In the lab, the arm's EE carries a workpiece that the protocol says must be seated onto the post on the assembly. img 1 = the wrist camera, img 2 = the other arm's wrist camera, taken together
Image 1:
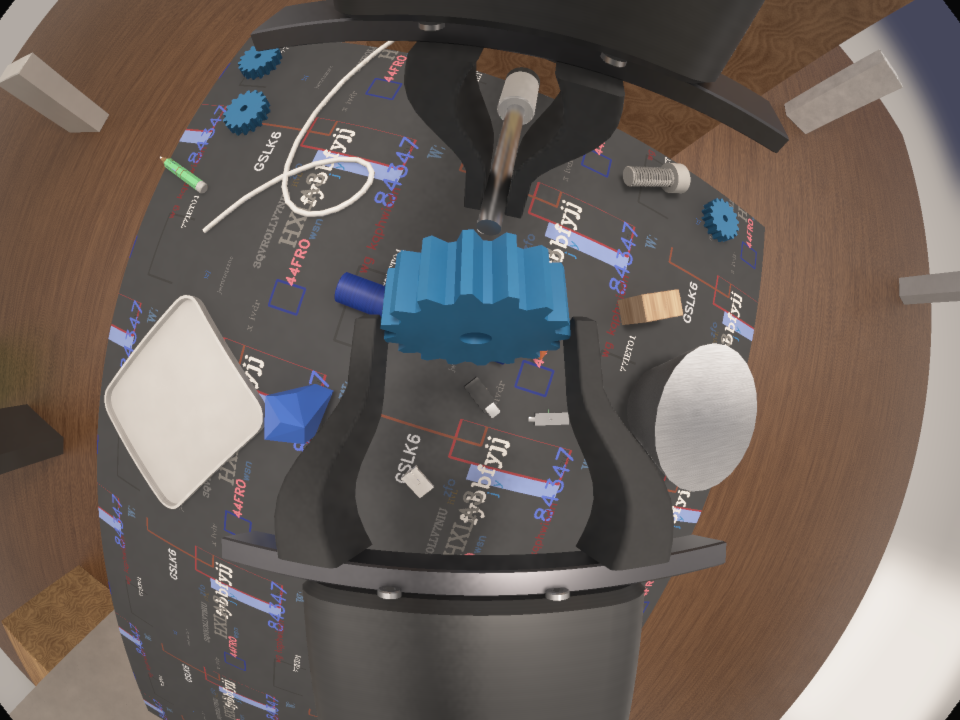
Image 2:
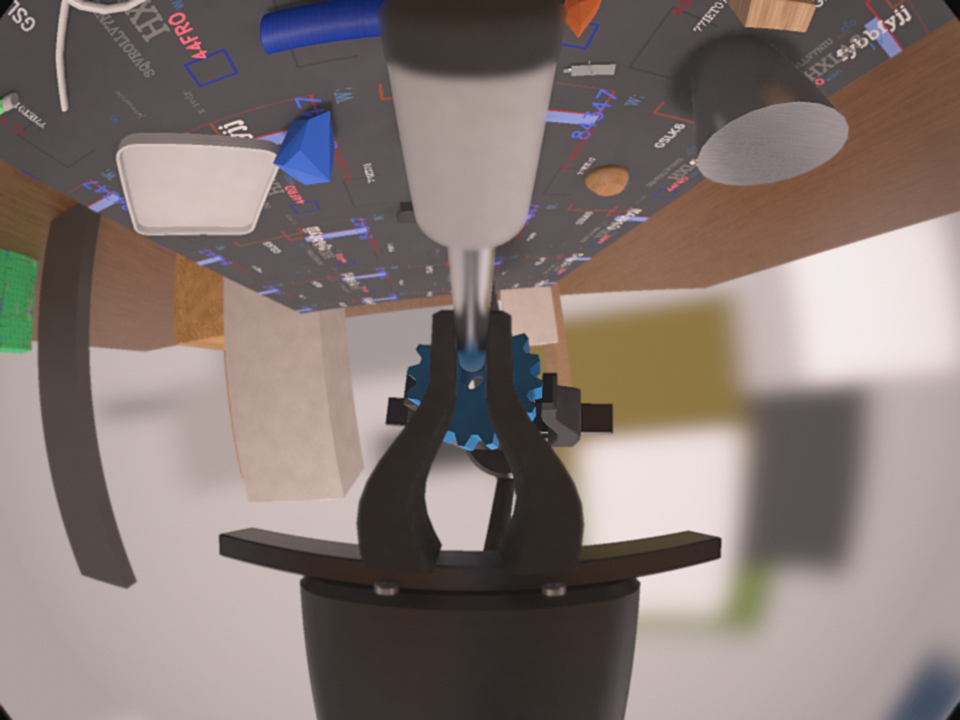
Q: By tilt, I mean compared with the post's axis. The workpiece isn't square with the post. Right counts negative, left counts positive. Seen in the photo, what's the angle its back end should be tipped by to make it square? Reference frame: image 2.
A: 10.1°

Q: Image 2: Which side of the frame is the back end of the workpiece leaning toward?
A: Right
